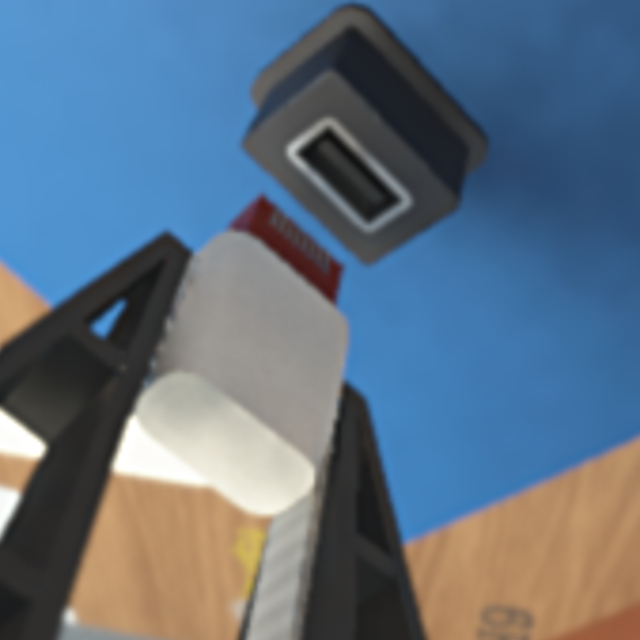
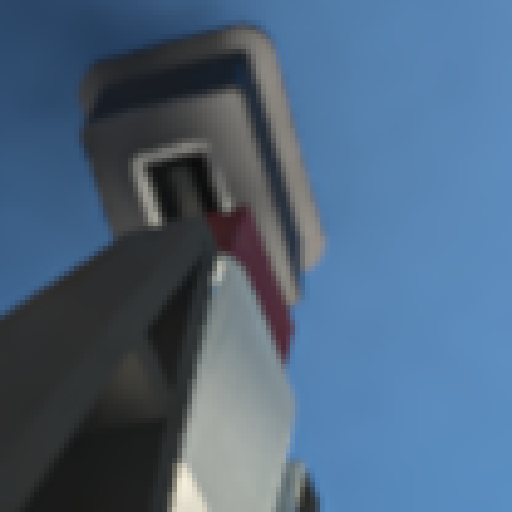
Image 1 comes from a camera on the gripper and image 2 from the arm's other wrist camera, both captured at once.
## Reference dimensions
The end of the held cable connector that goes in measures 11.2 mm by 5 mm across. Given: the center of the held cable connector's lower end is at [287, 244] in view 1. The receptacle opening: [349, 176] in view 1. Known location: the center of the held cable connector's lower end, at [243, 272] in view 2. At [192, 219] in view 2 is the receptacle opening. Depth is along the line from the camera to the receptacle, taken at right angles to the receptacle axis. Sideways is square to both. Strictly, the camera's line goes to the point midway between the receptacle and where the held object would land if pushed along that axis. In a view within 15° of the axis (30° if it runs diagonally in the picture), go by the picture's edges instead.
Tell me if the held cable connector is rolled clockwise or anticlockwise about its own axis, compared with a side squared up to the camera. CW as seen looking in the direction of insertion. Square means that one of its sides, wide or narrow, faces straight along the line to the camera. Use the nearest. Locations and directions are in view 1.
clockwise
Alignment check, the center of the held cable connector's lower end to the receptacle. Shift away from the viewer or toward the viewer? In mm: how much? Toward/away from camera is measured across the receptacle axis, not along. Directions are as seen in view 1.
toward, 3 mm
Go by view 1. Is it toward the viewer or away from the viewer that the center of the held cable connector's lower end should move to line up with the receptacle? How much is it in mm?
toward, 3 mm
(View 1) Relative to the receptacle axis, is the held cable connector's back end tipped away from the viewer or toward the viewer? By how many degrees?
toward, 9°
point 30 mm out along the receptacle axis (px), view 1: [282, 376]
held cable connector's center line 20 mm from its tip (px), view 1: [249, 362]
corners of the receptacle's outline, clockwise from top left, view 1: [292, 152], [329, 124], [405, 200], [368, 225]
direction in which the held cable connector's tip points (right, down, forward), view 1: [0.00, -0.55, 0.84]
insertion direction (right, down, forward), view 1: [0.09, -0.65, 0.75]
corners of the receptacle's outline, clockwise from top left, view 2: [141, 163], [204, 147], [242, 272], [181, 287]
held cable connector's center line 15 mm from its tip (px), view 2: [205, 383]
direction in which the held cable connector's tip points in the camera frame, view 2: [0.00, -0.55, 0.84]
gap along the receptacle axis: 10 mm
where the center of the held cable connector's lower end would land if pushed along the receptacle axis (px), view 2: [249, 222]
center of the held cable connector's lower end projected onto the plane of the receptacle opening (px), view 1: [309, 188]
